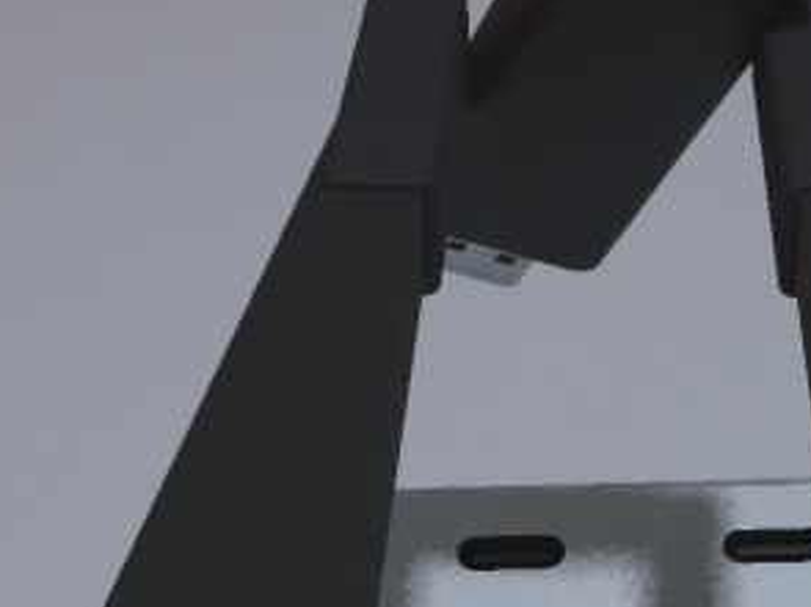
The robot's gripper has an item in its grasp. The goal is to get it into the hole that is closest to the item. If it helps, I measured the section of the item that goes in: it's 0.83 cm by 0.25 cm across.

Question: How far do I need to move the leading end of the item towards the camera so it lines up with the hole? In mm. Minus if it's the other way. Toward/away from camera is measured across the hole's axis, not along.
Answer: 2.3
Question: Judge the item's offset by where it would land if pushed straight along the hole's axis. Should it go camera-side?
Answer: Yes.
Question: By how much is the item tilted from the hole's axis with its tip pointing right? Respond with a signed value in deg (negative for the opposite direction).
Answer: -24
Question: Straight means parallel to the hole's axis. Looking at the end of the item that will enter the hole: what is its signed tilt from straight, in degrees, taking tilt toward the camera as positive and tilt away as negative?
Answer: -4°
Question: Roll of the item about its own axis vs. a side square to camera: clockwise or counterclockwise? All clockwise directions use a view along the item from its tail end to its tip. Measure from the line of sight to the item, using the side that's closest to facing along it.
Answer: Counterclockwise
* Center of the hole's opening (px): (511, 552)
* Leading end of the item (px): (464, 264)
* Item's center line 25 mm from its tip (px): (610, 45)
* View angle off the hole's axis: 30°
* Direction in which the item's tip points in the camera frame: [-0.41, 0.60, 0.69]
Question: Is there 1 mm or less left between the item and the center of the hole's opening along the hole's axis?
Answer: No
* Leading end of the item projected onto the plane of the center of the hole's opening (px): (487, 530)
